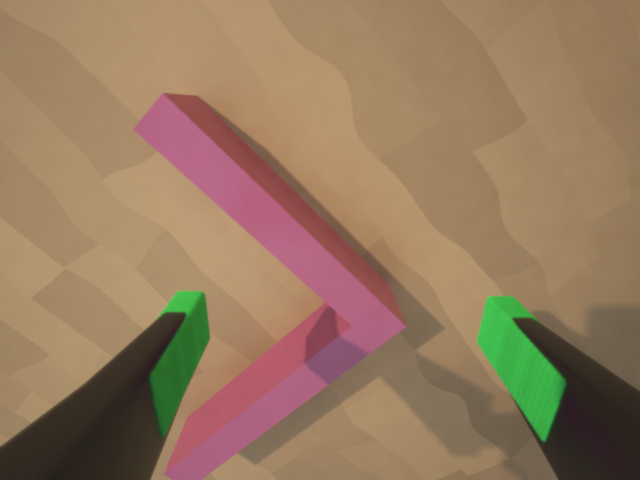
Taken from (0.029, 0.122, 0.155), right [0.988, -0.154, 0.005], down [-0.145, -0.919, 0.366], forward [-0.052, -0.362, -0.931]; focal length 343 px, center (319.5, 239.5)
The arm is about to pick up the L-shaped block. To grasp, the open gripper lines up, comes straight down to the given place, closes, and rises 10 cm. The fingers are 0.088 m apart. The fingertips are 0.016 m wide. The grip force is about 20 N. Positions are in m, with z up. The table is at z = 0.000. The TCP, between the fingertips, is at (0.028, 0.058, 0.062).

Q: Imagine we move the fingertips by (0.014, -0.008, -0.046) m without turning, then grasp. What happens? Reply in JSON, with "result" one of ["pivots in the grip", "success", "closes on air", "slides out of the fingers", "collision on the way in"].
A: {"result": "success"}

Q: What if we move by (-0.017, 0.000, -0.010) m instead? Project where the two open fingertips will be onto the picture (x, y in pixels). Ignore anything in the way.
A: (169, 305) and (419, 309)

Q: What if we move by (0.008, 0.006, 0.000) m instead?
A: (227, 295) and (506, 299)

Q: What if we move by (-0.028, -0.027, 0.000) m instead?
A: (151, 389) and (399, 393)

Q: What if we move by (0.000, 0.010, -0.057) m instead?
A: (238, 227) and (427, 230)

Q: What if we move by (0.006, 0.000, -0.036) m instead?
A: (247, 265) and (457, 268)

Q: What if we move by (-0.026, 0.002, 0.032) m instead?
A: (59, 402) and (429, 407)

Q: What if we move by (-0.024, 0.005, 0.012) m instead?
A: (108, 337) and (414, 342)
